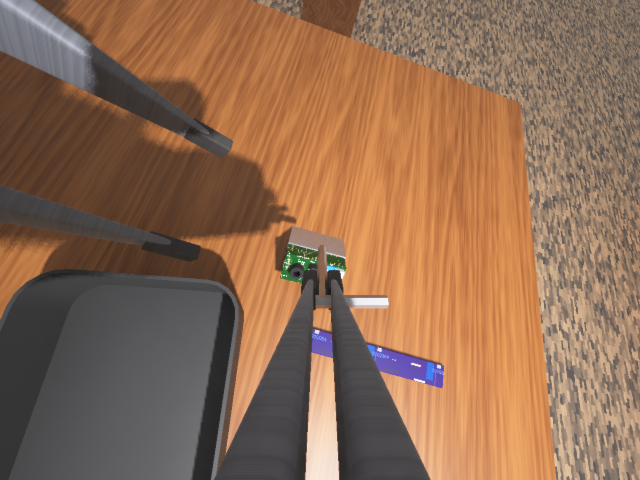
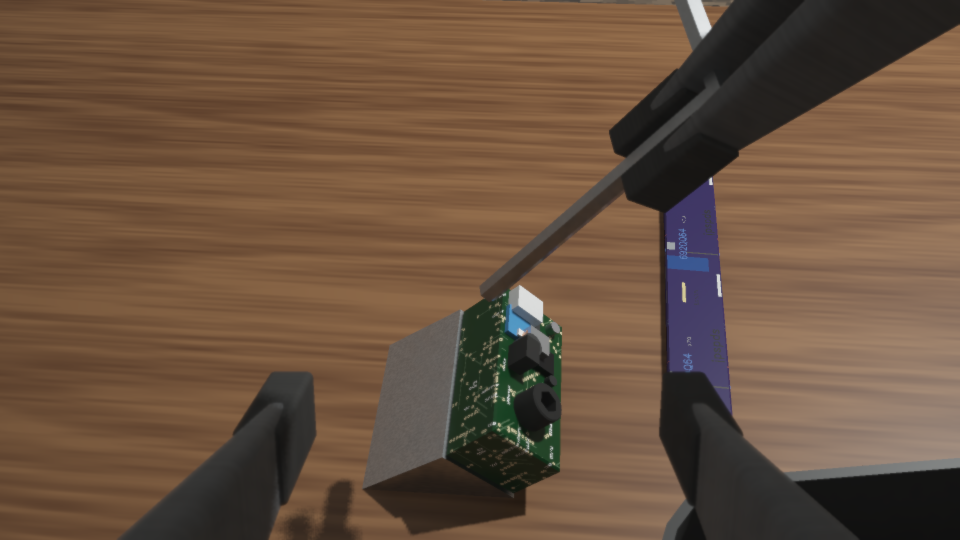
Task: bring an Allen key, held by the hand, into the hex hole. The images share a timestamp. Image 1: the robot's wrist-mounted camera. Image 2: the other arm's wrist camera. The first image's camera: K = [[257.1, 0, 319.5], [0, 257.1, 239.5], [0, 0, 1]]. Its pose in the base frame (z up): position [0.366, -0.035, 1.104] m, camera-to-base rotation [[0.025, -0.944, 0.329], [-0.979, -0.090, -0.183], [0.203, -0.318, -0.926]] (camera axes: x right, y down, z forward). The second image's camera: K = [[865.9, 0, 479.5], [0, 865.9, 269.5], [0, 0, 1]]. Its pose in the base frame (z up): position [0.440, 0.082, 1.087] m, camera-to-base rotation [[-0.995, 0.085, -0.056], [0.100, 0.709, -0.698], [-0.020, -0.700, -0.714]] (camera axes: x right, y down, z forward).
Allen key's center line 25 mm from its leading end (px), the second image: (544,244)
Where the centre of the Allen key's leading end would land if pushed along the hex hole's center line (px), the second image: (464,308)

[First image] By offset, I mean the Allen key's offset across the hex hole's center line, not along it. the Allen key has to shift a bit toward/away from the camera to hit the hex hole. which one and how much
away, 30.2 mm

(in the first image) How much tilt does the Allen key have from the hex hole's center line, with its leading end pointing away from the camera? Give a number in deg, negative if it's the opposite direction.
+9

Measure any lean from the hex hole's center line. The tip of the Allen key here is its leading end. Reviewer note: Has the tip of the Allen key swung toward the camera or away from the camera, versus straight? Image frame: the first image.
The tip has swung 9° away from the camera.
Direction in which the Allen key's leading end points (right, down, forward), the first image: [0.01, -0.26, 0.97]
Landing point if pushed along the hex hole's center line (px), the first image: (322,243)
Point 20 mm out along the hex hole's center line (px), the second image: (603,372)

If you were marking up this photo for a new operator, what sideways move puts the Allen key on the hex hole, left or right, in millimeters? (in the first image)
Left, 19.1 mm

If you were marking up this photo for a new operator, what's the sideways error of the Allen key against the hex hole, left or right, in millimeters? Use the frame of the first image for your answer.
Right, 19.1 mm
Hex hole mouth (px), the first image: (296,273)
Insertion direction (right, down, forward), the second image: [-0.69, 0.47, 0.56]
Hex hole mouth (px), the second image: (548,401)
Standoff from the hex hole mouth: 8.7 mm
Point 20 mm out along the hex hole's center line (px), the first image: (294,287)

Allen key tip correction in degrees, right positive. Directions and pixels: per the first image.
-2

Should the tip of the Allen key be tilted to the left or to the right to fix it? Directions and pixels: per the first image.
The tip should be tilted to the left.
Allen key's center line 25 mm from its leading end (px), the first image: (322,258)
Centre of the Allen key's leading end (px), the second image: (487,293)
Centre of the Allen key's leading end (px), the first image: (322,248)

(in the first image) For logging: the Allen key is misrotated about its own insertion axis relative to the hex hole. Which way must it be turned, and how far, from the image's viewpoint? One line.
clockwise 17 degrees

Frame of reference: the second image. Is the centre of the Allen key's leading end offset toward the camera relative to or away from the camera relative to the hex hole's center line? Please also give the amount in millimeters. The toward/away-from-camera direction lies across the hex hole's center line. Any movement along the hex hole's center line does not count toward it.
11.9 mm toward

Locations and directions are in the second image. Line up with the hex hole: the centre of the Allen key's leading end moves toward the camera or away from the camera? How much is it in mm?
11.9 mm away

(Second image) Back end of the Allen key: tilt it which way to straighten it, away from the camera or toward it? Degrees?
Away from the camera, 8°
